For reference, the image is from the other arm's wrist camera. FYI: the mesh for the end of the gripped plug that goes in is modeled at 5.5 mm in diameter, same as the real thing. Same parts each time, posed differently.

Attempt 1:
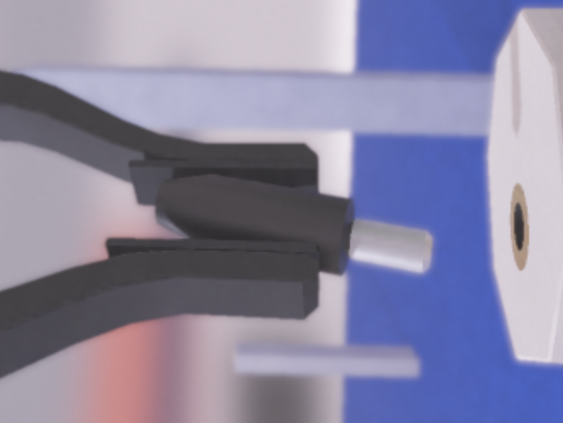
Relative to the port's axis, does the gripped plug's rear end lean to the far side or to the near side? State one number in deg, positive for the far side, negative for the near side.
+7
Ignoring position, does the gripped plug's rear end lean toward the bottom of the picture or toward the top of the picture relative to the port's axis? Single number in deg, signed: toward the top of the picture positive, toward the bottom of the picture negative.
+7
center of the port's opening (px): [519, 226]
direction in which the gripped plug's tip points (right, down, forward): [0.93, 0.10, -0.36]

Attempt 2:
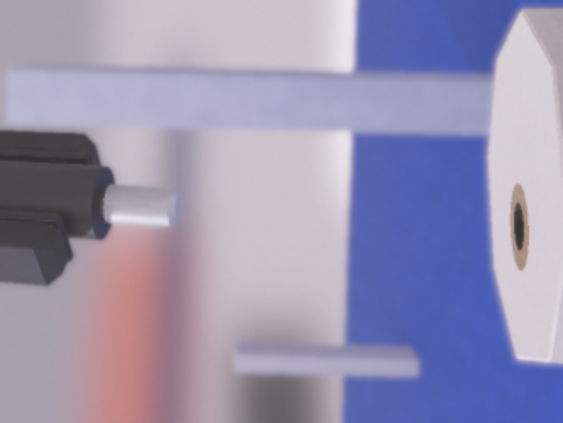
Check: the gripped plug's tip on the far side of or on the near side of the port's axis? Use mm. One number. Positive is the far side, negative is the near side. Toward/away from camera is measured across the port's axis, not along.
+0.2
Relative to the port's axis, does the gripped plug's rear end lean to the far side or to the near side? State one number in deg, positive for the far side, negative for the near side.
0
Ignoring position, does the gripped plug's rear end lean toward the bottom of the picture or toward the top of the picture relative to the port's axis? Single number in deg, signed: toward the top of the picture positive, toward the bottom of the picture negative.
0
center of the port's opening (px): [519, 226]
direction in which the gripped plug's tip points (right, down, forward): [0.98, 0.02, -0.21]

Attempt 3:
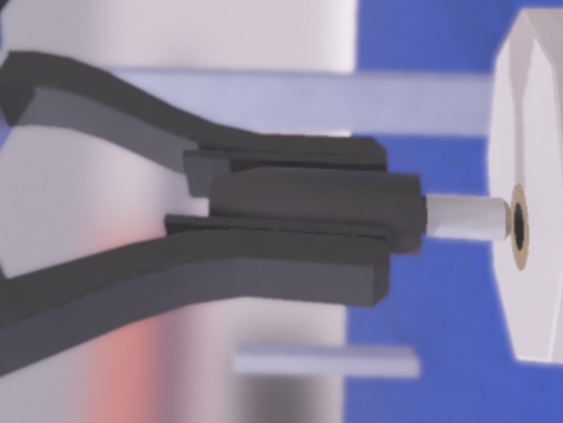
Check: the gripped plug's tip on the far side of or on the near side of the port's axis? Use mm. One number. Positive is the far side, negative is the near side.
-0.9
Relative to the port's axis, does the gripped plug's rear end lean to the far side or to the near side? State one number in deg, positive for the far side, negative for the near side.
0
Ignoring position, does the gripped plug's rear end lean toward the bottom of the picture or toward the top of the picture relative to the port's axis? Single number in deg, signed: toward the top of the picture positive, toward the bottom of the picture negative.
0
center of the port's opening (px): [519, 226]
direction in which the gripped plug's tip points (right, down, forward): [0.98, 0.01, -0.21]
